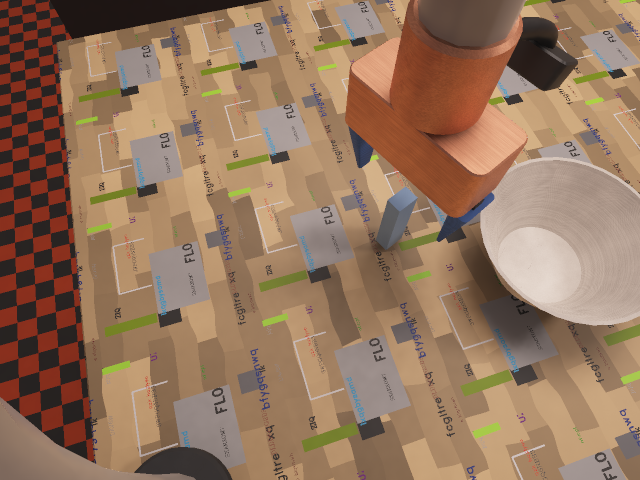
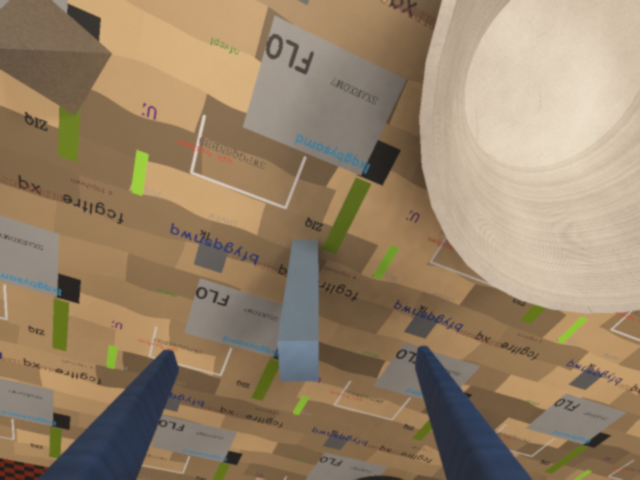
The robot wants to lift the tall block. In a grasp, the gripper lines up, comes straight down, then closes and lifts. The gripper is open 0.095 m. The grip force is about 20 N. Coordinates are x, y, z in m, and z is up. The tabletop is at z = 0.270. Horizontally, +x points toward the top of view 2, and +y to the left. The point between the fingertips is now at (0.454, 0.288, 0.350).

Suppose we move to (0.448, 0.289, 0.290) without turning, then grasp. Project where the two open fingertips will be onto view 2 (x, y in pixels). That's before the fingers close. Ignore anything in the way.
(218, 282) and (384, 280)

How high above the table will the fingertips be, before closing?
0.020 m

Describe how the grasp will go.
It's held firmly, and lifts cleanly.

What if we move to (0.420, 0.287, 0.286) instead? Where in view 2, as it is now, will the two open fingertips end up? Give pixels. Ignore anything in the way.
(230, 316) and (382, 314)

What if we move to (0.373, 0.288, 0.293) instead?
(234, 378) and (376, 376)
